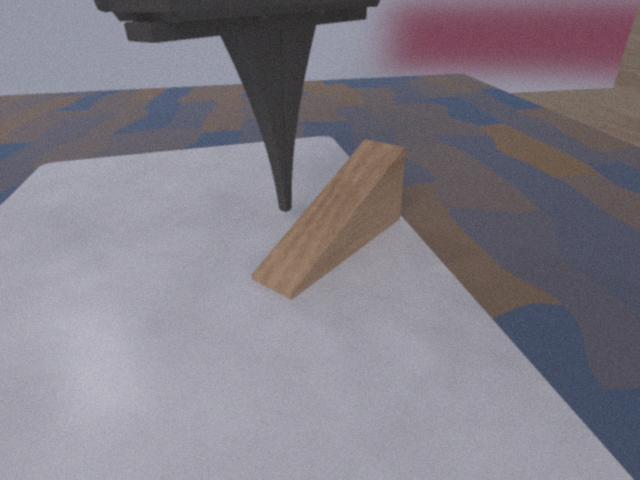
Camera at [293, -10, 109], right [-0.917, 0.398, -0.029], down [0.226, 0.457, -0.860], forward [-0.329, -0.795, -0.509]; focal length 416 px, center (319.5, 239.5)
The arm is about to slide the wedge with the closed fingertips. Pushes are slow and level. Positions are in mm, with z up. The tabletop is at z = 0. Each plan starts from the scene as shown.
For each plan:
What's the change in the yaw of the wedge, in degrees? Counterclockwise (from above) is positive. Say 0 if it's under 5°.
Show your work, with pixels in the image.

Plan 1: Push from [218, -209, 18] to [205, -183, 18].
Center of mass: [349, 211]
Path: [306, 185] to [349, 198]
Looking along the push, its line passes 5 mm left of the center of mass.
Pushing on the left turns it clockwise.
Answer: -8

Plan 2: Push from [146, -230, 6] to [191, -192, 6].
Center of mass: [349, 211]
Path: [395, 171] to [363, 207]
The line of the push goes through the center of mass.
That leaves almost no lever to turn it.
Answer: 0
